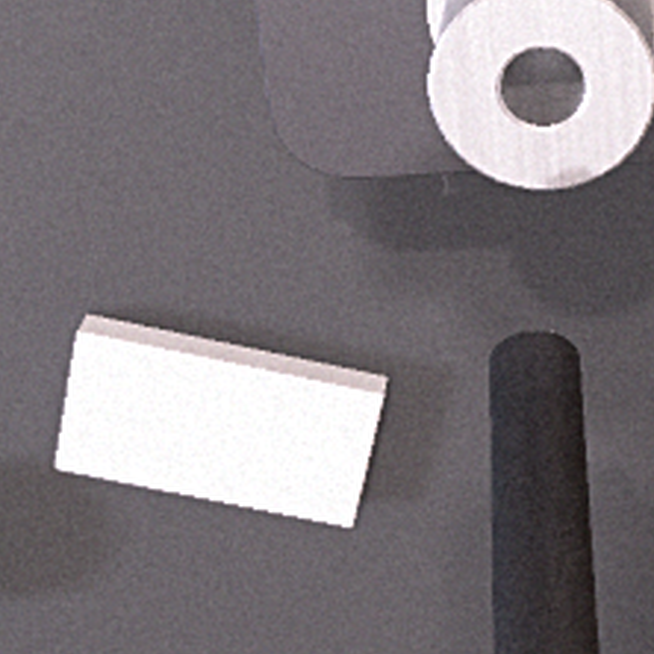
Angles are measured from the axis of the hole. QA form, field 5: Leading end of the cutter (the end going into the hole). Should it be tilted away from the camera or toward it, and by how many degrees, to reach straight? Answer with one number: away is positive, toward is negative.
17°

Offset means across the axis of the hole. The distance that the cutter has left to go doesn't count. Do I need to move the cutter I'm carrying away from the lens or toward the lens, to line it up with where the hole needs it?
I need to move it toward the lens.

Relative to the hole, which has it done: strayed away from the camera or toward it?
away

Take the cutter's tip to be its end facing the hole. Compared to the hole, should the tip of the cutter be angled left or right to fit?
Right.

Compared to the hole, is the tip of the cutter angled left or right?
Left.

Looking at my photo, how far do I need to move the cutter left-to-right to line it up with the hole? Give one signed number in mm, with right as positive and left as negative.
-0.7 mm

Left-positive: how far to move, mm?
0.7 mm

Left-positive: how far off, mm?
-0.7 mm
